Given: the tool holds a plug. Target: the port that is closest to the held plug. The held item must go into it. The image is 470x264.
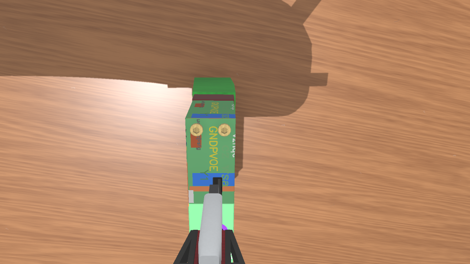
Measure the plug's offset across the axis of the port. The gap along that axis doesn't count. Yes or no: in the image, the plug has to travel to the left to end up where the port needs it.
No

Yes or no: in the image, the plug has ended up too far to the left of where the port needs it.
Yes

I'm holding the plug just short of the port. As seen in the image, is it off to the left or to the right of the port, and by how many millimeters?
To the left, 1.4 mm

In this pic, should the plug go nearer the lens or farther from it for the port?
Farther
